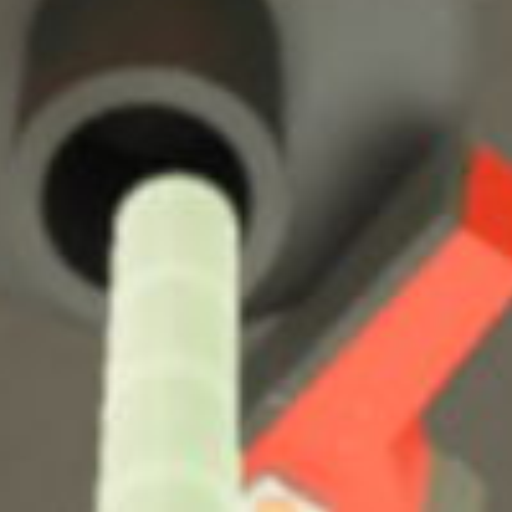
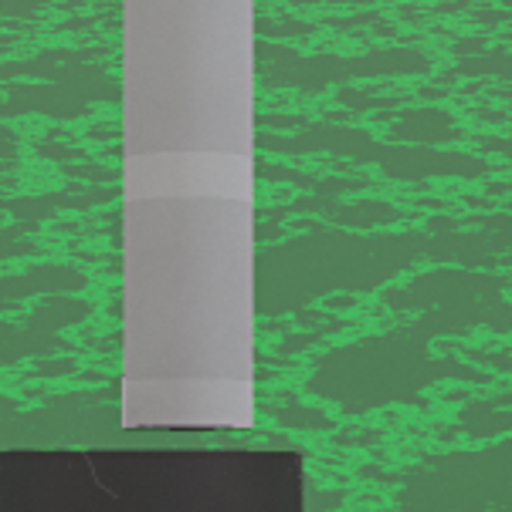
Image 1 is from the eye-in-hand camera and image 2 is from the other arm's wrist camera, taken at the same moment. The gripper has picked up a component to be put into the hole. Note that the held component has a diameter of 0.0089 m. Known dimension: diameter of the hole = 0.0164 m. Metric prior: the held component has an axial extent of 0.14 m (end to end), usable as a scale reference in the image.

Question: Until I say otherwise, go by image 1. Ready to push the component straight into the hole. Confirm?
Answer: Yes. It's lined up and straight, so push it straight in.
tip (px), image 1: (176, 232)
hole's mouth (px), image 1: (146, 202)
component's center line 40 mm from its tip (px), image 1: (169, 473)
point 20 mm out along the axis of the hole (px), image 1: (140, 312)
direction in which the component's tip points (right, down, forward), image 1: [0.03, -0.47, 0.88]
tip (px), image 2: (187, 428)
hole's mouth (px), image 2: (145, 452)
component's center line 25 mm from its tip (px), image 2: (188, 70)
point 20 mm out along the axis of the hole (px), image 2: (146, 166)
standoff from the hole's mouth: 1.7 mm
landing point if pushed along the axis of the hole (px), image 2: (187, 452)
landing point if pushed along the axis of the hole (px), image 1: (176, 223)
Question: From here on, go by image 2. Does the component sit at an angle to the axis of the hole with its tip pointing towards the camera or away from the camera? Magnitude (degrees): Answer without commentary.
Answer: 0°
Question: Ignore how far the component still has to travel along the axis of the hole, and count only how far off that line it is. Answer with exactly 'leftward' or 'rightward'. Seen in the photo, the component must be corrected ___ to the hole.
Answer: leftward
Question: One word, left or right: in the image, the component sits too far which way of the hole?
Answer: right
